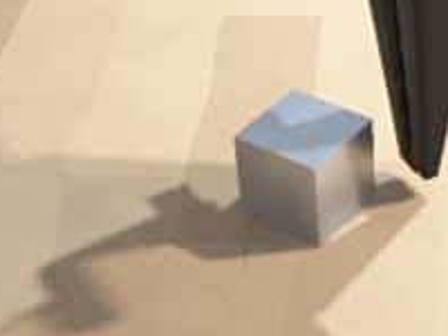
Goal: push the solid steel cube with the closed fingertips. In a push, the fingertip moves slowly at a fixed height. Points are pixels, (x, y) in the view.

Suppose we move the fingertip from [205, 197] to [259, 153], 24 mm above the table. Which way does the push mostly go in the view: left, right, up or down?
right

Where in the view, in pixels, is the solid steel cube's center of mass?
[306, 167]

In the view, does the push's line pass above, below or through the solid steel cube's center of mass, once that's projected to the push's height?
Above it

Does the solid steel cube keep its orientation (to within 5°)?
No
